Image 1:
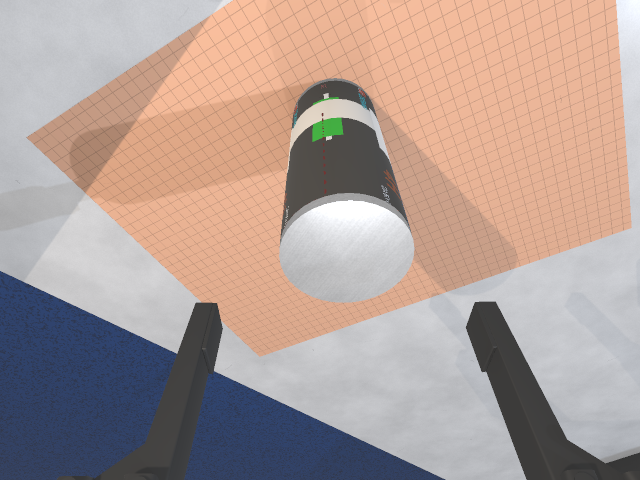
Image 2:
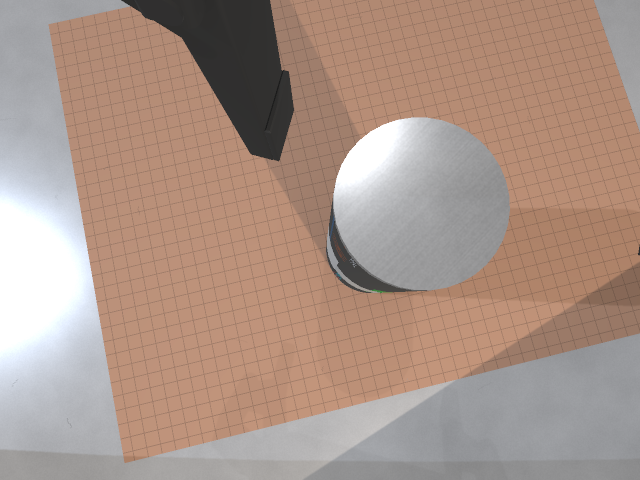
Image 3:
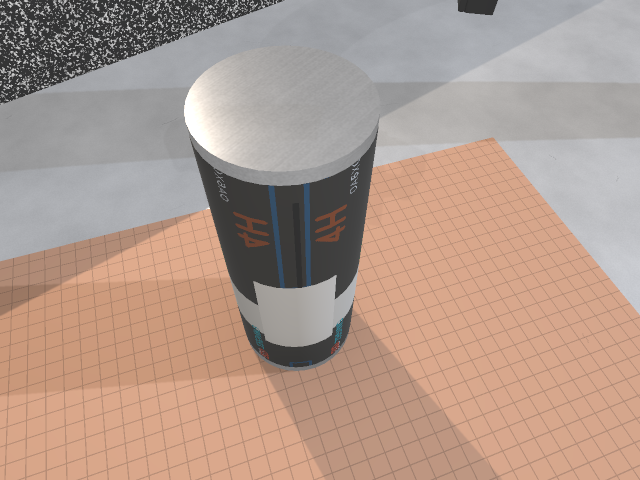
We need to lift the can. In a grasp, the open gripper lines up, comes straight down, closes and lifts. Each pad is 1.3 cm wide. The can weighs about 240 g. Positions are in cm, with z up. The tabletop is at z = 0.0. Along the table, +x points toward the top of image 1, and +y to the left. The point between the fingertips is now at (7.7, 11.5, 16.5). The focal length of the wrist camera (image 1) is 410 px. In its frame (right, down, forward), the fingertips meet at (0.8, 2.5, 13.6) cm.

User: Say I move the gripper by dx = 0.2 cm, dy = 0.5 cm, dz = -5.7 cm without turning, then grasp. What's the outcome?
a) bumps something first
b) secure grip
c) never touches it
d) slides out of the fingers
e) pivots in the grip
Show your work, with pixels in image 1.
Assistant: Open fingertips: (230, 211) and (420, 211)
Their height above the table: 10.8 cm
Way in: clear.
The fingers overlap it by 2.6 cm from their tips.
Width at the pads: 5.3 cm
Once gripped, the pads press on it head-on.
Weight: about 240 g
Center of mass: (338, 171), 0.4 cm horizontally from the middle of where it's gripped
The pads can hold that.
Answer: b

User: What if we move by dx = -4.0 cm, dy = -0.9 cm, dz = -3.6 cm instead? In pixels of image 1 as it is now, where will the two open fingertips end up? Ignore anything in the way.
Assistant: (266, 312) and (445, 312)

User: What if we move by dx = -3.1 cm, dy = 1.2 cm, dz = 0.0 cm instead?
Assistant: (201, 369) and (420, 368)

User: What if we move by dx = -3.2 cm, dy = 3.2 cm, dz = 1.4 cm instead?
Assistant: (136, 406) and (370, 404)

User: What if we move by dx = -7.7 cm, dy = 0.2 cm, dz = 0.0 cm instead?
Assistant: (242, 429) and (426, 427)
